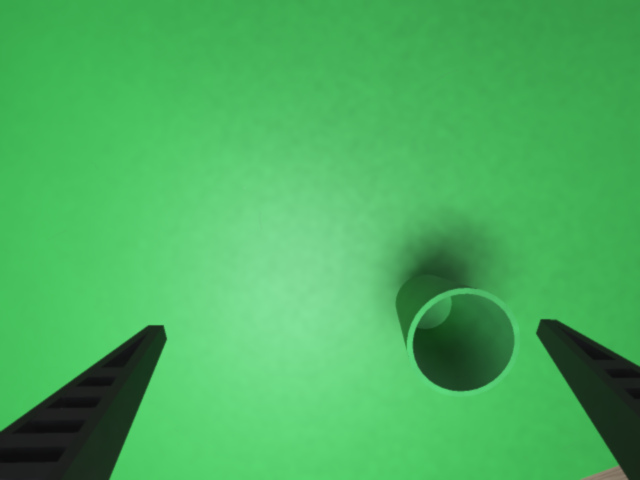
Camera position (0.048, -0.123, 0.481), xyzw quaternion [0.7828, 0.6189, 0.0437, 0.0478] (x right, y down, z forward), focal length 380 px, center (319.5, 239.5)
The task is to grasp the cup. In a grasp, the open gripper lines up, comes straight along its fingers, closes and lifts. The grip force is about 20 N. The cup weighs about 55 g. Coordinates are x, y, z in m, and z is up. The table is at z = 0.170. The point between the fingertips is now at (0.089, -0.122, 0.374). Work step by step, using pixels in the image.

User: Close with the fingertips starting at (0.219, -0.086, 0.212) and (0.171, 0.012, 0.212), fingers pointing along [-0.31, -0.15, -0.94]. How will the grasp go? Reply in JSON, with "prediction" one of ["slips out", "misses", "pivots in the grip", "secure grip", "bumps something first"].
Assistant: Open fingertips: (415, 401) and (533, 313)
Their height above the table: 0.042 m
Way in: clear.
Between the pads: nothing. They close 0.007 m to the side of it.
Answer: {"prediction": "misses"}
